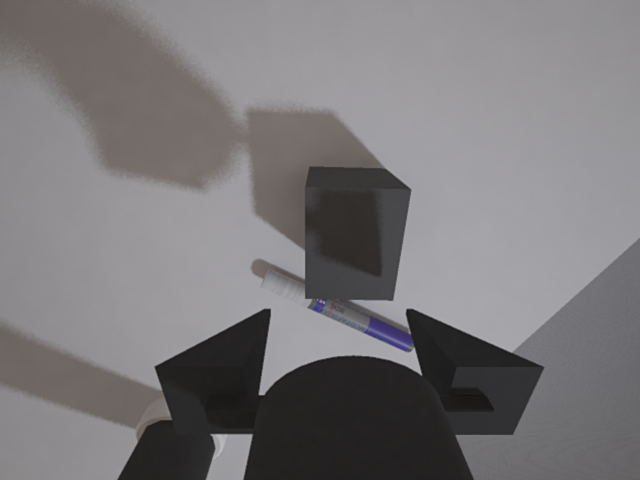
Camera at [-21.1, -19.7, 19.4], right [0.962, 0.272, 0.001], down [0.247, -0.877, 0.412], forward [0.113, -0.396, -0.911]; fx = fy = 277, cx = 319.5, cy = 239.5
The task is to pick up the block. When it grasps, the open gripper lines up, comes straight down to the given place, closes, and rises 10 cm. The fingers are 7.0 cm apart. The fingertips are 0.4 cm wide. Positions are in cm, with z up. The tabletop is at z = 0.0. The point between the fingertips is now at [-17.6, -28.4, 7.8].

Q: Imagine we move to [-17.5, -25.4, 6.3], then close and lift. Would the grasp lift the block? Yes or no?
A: No
